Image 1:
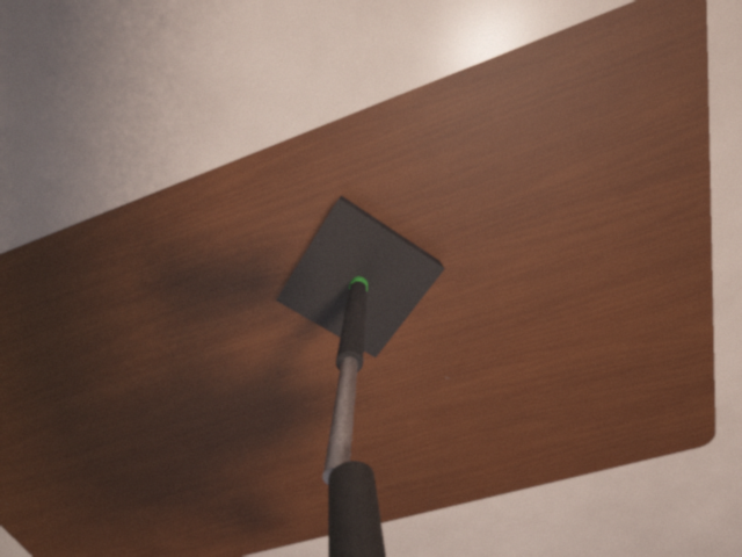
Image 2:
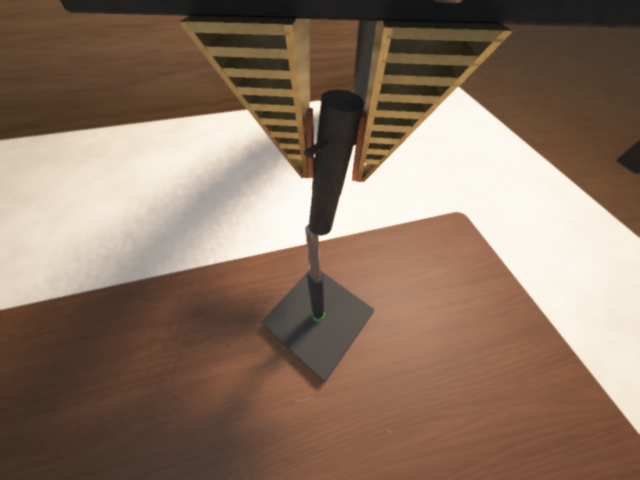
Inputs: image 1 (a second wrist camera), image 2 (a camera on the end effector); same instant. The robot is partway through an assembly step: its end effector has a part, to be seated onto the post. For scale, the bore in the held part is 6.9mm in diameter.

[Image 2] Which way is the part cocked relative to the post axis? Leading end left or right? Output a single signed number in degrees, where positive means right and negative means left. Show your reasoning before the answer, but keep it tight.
Leading end at (320, 226)
50 mm back along its center line: (338, 122)
If it were straight, that would be at (317, 120)
The difference has a component of 21.7 px right
At about 3.44 px/mm, that's 21.7 / 3.44 = 6.3 mm
Its rear end leans asin(6.3 / 50) = 7° that way, so its leading end points left
Answer: -7

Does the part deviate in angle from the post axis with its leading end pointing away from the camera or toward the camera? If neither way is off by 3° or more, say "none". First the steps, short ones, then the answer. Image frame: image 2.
Leading end at (320, 226)
50 mm back along its center line: (338, 122)
If it were straight, that would be at (317, 120)
The difference has a component of 1.4 px toward the camera
At about 1.87 px/mm, that's 1.4 / 1.87 = 0.7 mm
Its rear end leans asin(0.7 / 50) = 1° that way, so its leading end points away from the camera
Answer: none

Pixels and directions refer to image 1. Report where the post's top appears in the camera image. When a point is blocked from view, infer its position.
(335, 477)

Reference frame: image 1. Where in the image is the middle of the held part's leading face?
(351, 477)

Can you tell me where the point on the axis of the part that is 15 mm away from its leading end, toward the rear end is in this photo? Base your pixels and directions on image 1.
(356, 542)

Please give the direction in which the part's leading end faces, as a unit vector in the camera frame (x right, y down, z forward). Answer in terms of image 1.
[-0.12, -0.34, 0.93]

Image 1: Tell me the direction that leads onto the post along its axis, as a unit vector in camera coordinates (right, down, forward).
[0.01, -0.34, 0.94]

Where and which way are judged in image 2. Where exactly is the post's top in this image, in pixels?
(311, 228)

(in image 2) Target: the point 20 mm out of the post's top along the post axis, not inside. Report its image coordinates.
(309, 197)

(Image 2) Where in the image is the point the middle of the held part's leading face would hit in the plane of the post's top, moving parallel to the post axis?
(320, 227)

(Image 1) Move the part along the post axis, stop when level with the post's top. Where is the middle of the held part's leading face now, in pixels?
(351, 474)

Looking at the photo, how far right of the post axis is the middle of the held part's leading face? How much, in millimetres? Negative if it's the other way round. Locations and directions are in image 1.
3.8

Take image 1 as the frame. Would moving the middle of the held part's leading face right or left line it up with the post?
left
